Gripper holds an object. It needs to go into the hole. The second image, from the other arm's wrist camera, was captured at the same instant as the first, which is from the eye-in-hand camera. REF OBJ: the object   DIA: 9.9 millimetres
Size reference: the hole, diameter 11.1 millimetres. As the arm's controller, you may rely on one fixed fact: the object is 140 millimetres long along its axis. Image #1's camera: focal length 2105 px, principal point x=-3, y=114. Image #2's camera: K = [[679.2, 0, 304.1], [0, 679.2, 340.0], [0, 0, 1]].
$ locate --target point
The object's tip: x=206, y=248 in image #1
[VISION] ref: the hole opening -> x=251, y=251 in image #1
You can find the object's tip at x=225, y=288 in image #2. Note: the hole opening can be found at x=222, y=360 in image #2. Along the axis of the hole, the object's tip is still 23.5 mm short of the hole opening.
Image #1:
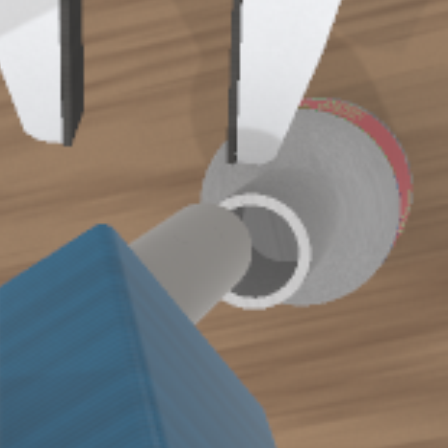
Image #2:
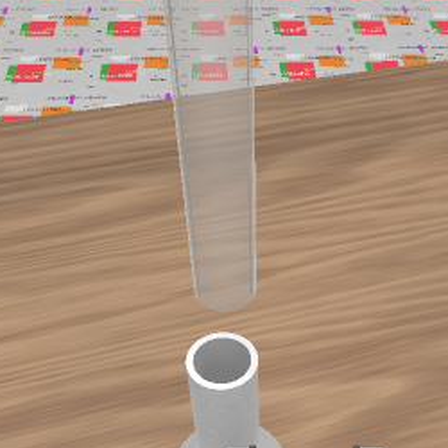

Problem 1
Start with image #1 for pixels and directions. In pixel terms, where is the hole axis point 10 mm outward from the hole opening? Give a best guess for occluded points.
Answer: x=239, y=263
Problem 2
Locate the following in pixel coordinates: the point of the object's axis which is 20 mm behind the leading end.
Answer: x=172, y=276
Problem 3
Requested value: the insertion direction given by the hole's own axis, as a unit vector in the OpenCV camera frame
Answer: [0.26, -0.07, 0.96]
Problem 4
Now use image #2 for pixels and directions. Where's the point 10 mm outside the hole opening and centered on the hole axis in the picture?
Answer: x=219, y=326
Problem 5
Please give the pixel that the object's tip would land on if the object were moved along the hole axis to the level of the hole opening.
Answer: x=230, y=374
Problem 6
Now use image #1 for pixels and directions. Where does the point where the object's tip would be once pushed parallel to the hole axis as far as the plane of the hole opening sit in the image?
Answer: x=239, y=221
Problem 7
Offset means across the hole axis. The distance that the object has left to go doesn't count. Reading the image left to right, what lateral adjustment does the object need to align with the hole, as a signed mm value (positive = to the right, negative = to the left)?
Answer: +1.5 mm
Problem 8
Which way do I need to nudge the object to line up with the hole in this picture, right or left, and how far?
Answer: Right, 1.5 mm
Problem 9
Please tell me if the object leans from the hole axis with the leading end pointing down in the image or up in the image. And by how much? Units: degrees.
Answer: 0°
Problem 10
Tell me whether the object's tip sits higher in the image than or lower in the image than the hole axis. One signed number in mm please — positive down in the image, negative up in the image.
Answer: -3.6
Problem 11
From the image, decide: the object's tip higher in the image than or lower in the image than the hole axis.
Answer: Higher
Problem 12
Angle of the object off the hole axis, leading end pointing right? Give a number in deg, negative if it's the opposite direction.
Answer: 0
